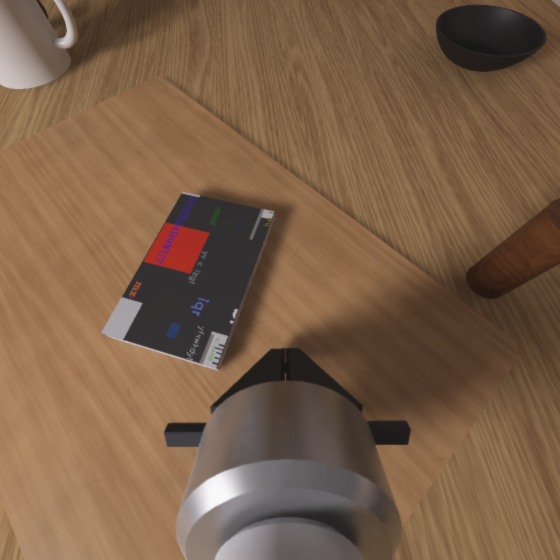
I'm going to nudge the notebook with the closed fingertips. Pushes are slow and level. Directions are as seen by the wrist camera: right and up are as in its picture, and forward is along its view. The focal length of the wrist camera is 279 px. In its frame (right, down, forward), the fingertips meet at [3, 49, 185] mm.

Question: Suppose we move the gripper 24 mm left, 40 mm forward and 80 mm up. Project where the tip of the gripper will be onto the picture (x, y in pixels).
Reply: [254, 241]

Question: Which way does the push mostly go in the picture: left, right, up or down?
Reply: up

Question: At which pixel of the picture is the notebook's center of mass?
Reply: [198, 269]

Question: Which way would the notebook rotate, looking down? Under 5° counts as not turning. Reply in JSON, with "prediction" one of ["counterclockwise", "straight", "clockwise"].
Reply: {"prediction": "counterclockwise"}
